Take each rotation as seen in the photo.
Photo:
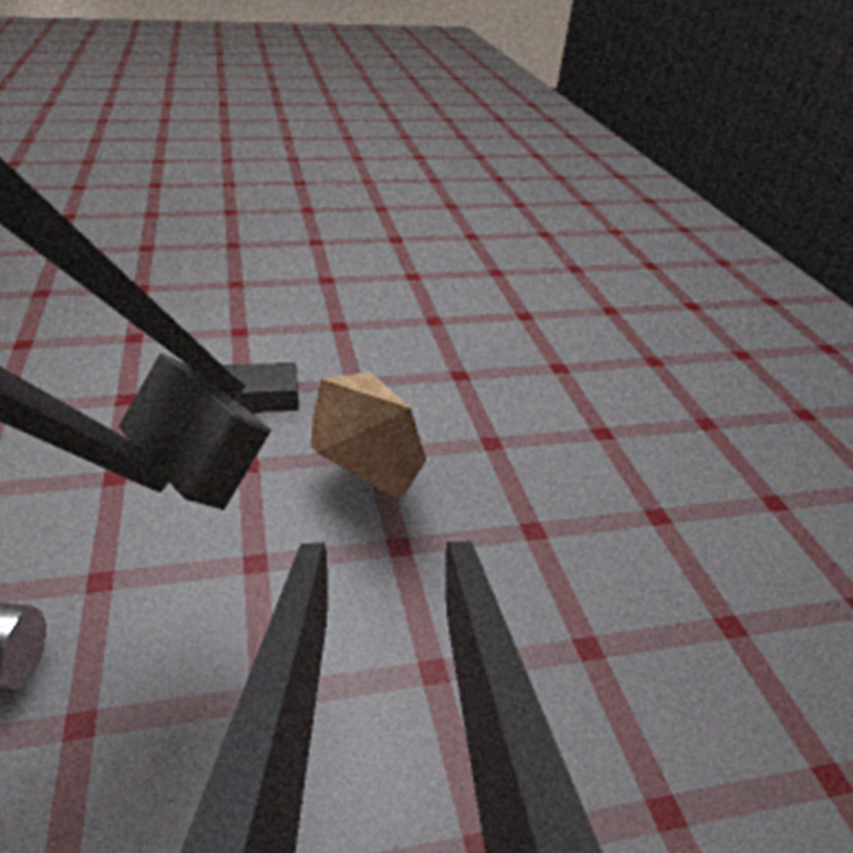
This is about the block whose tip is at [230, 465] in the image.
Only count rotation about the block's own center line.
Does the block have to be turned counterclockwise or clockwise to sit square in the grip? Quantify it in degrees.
Clockwise, 11°
